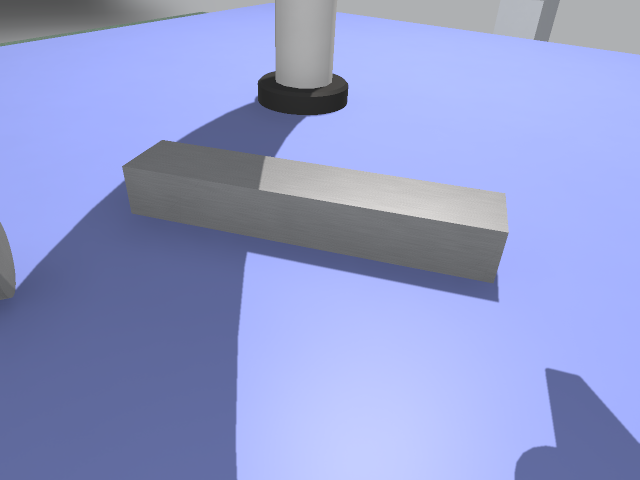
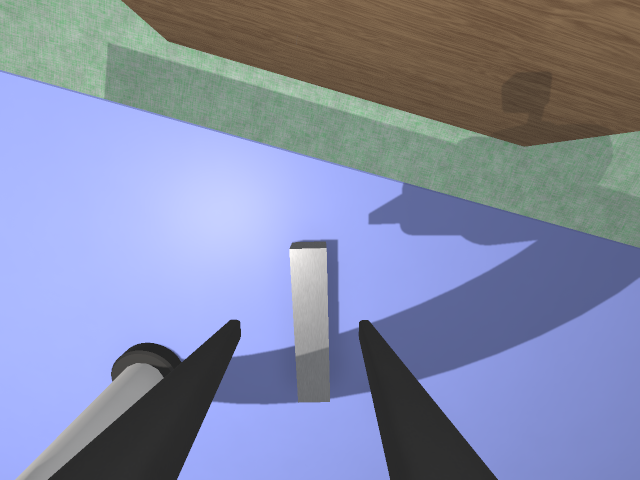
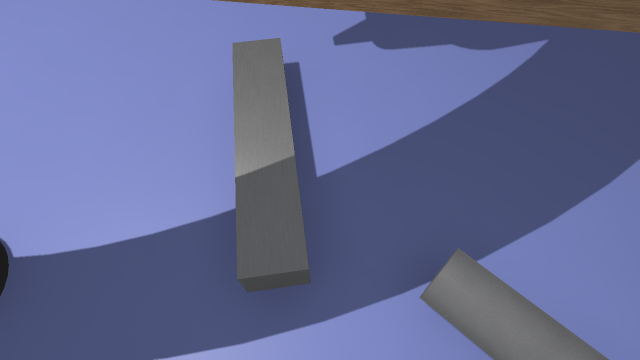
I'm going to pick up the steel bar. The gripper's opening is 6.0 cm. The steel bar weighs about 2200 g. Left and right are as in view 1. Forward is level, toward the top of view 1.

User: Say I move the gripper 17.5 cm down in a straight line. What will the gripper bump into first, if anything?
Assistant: Nothing
